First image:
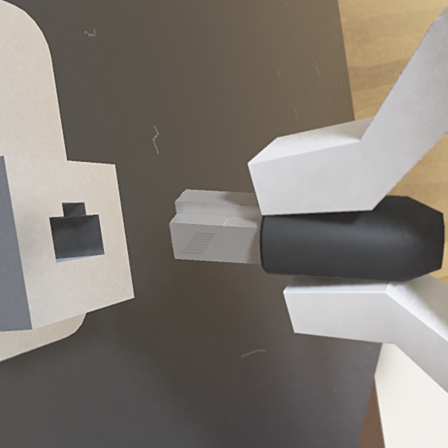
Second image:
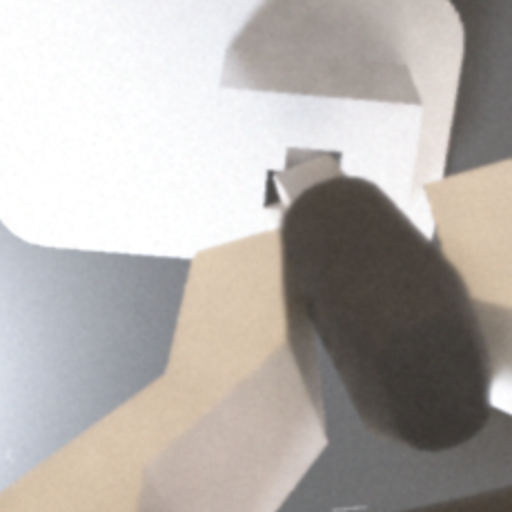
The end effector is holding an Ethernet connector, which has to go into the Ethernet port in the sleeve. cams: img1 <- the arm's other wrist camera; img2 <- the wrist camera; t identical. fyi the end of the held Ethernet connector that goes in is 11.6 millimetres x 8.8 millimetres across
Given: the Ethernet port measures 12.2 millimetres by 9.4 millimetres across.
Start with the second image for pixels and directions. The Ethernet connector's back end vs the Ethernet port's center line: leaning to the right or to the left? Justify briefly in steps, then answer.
Tip at (316, 210)
30 mm back along its center line: (387, 314)
If it were straight, that would be at (327, 349)
The difference has a component of 62.0 px to the right
At about 11.62 px/mm, that's 62.0 / 11.62 = 5.3 mm
Its back end leans asin(5.3 / 30) = 10° that way, so its tip points to the left
Answer: right

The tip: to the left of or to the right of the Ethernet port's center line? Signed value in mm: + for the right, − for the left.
0.7

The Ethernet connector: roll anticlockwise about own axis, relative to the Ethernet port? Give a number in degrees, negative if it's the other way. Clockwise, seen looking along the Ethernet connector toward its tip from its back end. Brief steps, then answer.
Across its tip, its midline runs from (279, 223) to (353, 196)
Matched to the Ethernet port, that would run from (278, 208) to (354, 211)
So it's rolled about 23° anticlockwise
Answer: 23

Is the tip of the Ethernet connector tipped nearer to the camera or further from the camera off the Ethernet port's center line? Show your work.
Tip at (316, 210)
30 mm back along its center line: (387, 314)
If it were straight, that would be at (327, 349)
The difference has a component of 28.0 px nearer to the camera
At about 10.06 px/mm, that's 28.0 / 10.06 = 2.8 mm
Its back end leans asin(2.8 / 30) = 5° that way, so its tip points further from the camera
Answer: further

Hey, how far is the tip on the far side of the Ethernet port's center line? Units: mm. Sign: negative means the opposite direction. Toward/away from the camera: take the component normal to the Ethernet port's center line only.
-4.9

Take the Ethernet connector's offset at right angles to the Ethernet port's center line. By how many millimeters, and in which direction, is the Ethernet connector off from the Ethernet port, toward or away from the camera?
4.9 mm toward the camera
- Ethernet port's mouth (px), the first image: (78, 237)
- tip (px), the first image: (183, 225)
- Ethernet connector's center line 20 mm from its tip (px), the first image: (300, 232)
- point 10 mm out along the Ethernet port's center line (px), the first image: (132, 231)
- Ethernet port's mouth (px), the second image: (309, 193)
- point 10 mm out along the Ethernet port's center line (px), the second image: (311, 225)
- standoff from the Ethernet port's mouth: 16.6 mm
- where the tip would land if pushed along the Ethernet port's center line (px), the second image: (312, 157)
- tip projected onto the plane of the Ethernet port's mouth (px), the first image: (97, 233)

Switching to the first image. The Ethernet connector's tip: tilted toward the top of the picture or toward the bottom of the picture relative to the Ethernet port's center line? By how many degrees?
9° up

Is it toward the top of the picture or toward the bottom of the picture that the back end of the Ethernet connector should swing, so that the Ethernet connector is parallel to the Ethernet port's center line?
up
